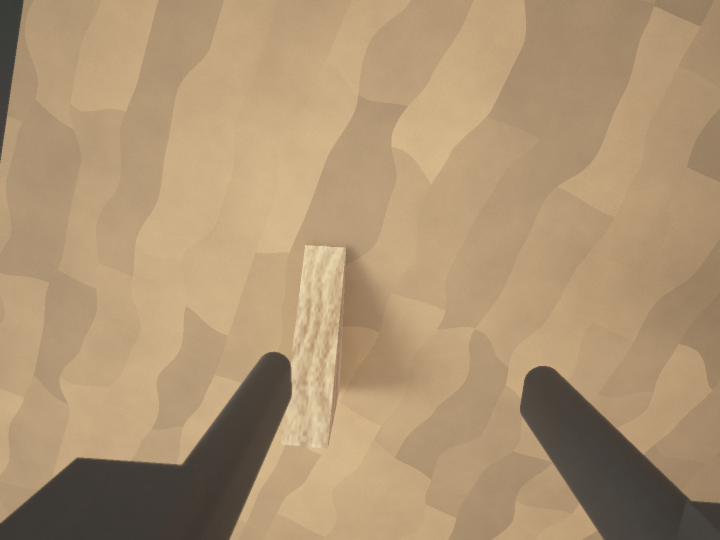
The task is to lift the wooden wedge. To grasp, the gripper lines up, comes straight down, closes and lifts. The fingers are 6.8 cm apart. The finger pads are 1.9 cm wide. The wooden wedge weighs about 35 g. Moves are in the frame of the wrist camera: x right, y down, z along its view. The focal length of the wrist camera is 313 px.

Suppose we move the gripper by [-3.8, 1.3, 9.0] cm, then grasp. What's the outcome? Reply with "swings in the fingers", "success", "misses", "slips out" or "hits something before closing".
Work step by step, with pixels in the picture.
Open fingertips: [261, 348] and [376, 354]
Their height above the table: 1.3 cm
Way in: clear.
The fingers overlap it by 2.6 cm from their tips.
Width at the pads: 2.3 cm
Once gripped, the pads press on it head-on.
Weight: about 35 g
Center of mass: [318, 354], 0.1 cm horizontally from the middle of where it's gripped
The pads can hold that.
Answer: success

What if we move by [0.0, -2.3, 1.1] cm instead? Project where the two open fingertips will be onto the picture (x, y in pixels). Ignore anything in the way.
[299, 300] and [503, 309]

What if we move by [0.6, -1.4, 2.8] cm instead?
[323, 320] and [500, 328]

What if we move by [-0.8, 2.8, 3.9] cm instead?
[293, 411] and [453, 421]

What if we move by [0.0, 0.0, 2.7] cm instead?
[307, 355] and [484, 365]
